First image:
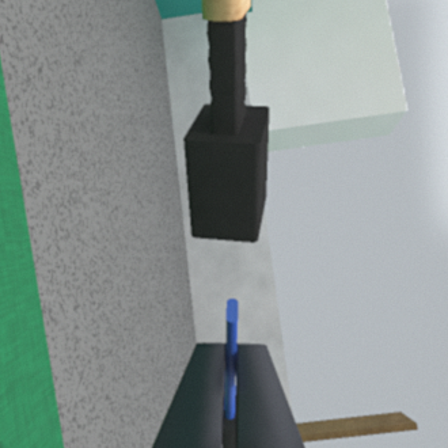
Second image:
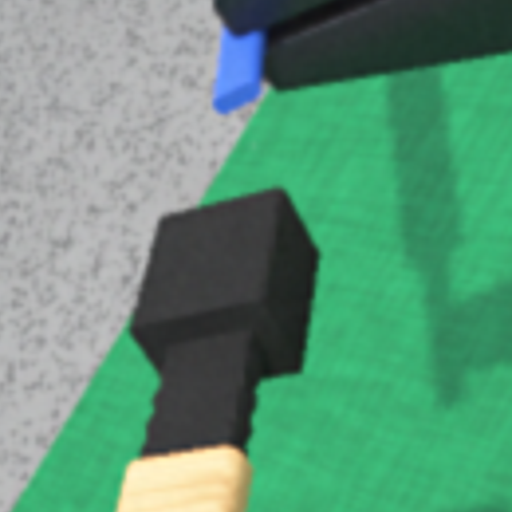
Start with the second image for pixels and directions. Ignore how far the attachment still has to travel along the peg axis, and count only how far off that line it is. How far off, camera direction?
0.6 mm too close to the camera.

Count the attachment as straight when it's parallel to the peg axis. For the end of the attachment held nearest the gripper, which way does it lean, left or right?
left

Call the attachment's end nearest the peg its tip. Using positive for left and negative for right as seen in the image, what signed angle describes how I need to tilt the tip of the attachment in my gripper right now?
5°

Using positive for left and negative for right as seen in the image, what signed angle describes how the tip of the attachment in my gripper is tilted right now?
-5°

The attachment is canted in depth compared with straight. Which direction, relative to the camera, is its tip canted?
Toward the camera

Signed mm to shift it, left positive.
1.7 mm

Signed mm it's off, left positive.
-1.7 mm

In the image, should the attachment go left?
Yes

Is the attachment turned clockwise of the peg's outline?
Yes.
